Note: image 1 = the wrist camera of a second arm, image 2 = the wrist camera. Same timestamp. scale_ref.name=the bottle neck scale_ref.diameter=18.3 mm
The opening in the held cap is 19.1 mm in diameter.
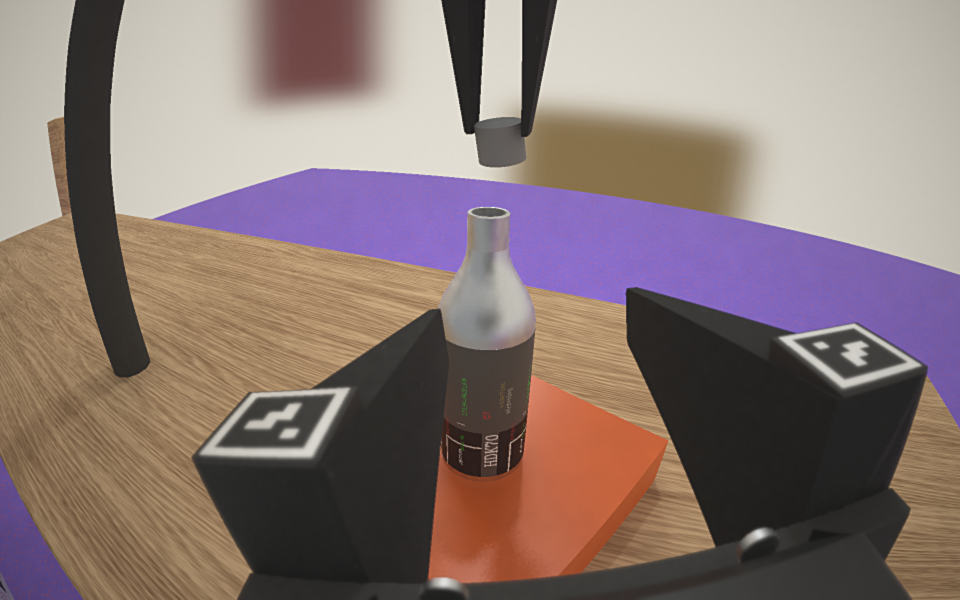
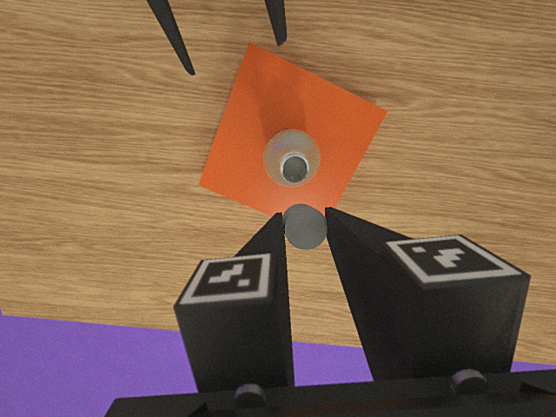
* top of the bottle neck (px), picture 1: (488, 212)
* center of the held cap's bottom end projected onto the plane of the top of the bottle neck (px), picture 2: (298, 212)
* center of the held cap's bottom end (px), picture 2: (300, 222)
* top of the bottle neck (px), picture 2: (295, 168)
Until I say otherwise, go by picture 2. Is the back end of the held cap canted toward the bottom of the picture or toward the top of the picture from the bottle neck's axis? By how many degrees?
up, 10.4°
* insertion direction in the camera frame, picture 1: [-0.02, 0.90, 0.44]
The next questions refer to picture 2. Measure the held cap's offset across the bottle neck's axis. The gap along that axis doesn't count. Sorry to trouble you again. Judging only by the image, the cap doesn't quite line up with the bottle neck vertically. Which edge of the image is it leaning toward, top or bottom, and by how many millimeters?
Bottom, 28.9 mm
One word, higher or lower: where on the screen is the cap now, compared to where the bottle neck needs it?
lower
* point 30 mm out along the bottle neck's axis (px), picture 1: (490, 142)
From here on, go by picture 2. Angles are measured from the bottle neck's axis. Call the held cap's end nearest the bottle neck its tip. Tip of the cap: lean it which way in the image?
Right
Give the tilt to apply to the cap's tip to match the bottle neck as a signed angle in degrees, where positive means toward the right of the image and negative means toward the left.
+5.2°
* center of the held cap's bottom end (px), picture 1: (502, 160)
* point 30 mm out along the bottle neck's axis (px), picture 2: (298, 177)
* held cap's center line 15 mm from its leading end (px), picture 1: (499, 129)
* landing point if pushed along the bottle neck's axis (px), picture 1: (501, 197)
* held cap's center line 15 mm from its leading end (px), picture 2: (305, 227)
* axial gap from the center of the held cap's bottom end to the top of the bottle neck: 18.3 mm
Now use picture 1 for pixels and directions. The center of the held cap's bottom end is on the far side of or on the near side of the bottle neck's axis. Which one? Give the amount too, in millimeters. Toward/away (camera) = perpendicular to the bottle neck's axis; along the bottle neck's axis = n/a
far side, 28.5 mm
